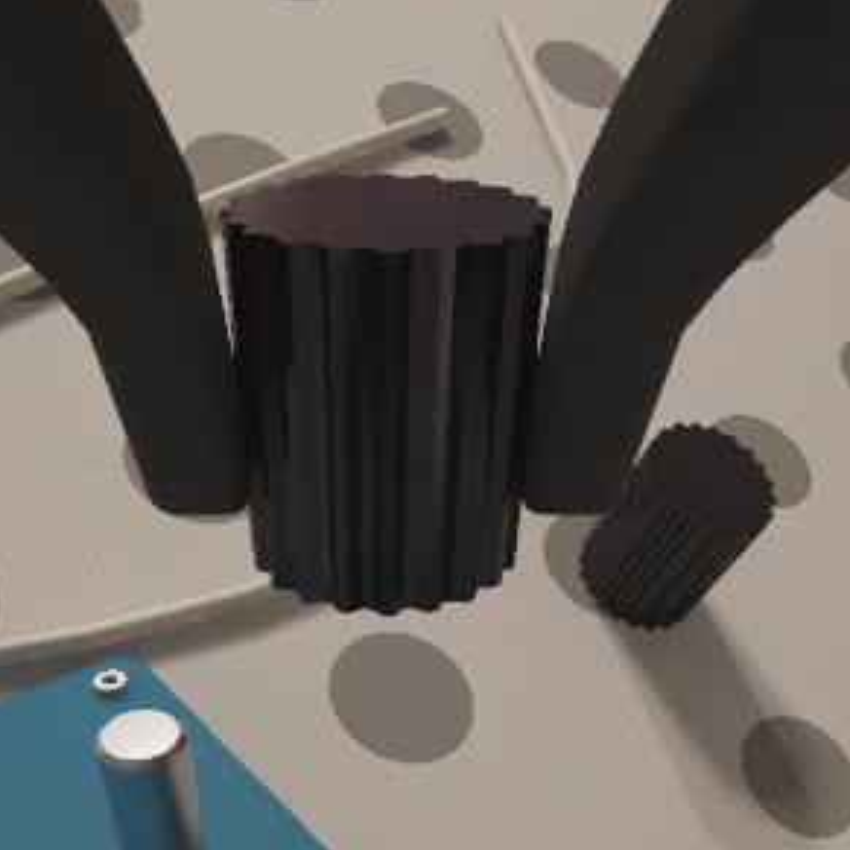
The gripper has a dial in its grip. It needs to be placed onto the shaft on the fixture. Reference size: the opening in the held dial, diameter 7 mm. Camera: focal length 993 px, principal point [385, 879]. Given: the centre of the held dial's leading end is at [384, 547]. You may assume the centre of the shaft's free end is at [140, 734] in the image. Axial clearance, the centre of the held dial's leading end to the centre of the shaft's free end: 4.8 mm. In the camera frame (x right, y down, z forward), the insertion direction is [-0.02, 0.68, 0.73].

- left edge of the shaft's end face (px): [100, 736]
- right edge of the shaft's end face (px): [179, 731]
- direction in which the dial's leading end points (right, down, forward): [-0.01, 0.70, 0.71]
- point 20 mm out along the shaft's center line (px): [82, 458]
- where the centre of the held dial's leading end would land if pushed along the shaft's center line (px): [383, 599]
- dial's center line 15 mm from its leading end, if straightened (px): [387, 349]

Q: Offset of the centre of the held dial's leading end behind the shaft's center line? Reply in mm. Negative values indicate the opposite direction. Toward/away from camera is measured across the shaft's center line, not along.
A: +16.1

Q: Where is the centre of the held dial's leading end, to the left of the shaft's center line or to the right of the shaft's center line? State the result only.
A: right

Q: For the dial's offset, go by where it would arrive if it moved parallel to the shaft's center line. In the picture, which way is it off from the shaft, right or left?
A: right
